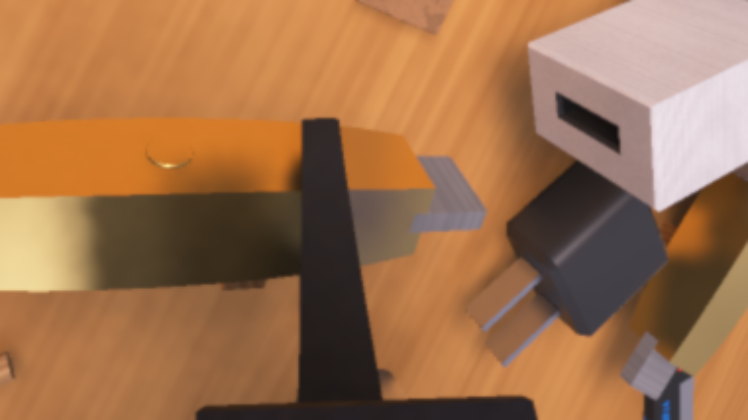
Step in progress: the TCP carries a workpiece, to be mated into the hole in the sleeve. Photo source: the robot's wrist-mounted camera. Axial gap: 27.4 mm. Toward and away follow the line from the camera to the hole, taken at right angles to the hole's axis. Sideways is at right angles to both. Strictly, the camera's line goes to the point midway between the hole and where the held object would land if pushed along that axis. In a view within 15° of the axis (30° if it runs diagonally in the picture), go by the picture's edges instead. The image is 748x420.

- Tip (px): (465, 191)
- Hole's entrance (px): (586, 121)
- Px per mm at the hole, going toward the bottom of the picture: 6.2
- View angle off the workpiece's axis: 58°
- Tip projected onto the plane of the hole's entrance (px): (596, 127)
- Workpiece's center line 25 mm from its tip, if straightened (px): (325, 259)
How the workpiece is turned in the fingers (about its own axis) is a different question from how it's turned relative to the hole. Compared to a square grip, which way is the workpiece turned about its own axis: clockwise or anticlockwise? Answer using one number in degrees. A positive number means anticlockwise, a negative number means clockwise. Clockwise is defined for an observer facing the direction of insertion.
+13
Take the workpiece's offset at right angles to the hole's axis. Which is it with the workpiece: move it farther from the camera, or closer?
Move it farther from the camera, 1.5 mm.
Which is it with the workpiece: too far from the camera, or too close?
Too close to the camera, 1.5 mm.
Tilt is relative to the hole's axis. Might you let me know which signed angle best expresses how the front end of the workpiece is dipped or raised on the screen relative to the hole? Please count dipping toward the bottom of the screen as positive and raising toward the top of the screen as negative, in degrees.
+19°
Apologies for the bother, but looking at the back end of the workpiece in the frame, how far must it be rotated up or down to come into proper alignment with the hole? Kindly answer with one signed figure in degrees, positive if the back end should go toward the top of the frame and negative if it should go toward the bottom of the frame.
-19°
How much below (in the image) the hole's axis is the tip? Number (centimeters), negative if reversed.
+0.16
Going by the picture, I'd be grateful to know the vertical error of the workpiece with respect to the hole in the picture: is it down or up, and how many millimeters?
Down, 1.6 mm
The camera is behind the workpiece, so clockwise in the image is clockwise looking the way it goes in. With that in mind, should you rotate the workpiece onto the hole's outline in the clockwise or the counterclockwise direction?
Rotate it in the counterclockwise direction.
